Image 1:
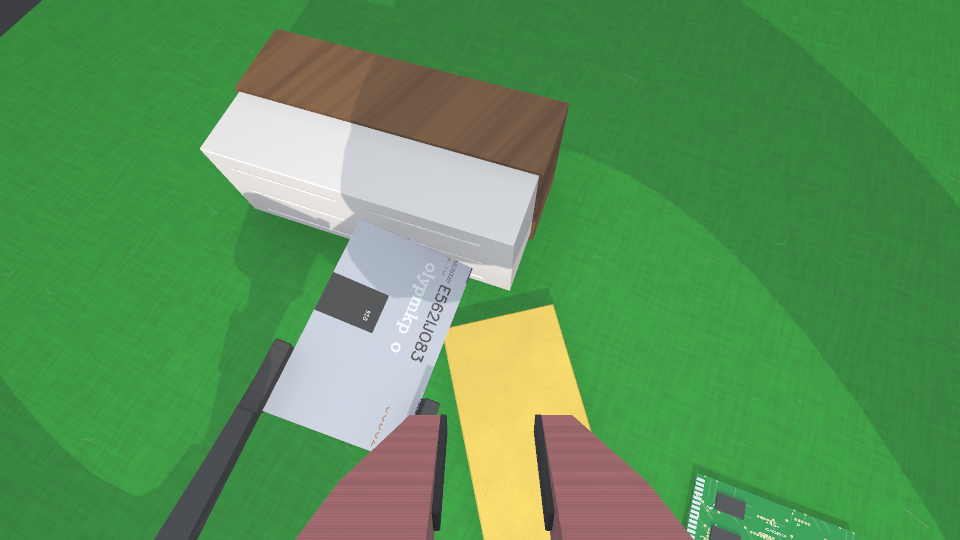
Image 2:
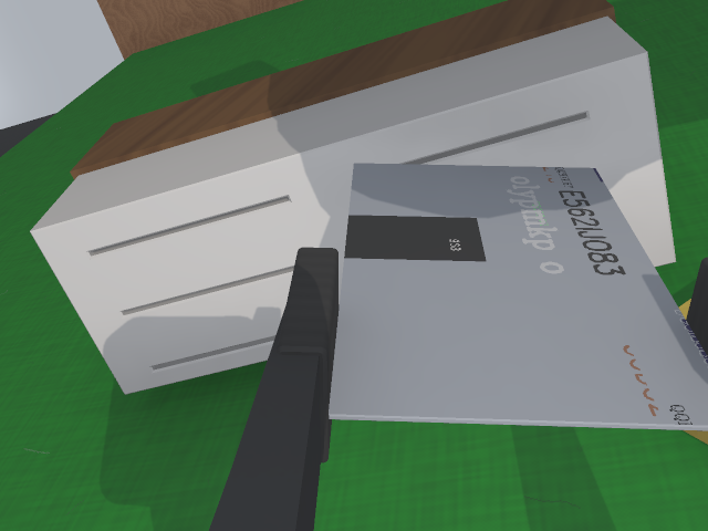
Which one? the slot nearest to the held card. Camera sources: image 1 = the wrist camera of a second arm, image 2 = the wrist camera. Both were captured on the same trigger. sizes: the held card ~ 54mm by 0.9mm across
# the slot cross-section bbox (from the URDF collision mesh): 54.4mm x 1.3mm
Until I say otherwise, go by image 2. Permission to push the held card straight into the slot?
Not yet. Twist the held card 18° anticlockwise, as seen from its rear end. Move the held card 1.5 mm nearer to the camera. Then slide it straight in.
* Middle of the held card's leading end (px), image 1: (417, 243)
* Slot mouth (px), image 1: (423, 228)
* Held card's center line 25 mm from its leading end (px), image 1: (395, 293)
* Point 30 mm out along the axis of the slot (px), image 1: (396, 287)
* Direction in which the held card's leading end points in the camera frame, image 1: [0.34, -0.87, 0.35]
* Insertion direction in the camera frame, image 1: [0.34, -0.87, 0.35]
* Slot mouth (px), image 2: (469, 148)
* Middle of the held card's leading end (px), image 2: (473, 167)
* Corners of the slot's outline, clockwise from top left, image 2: (360, 176), (582, 114), (583, 119), (362, 181)
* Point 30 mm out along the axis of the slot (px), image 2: (482, 203)
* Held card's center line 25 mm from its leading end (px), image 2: (485, 215)
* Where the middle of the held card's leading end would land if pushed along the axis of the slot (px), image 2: (470, 154)
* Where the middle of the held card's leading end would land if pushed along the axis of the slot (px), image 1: (423, 229)
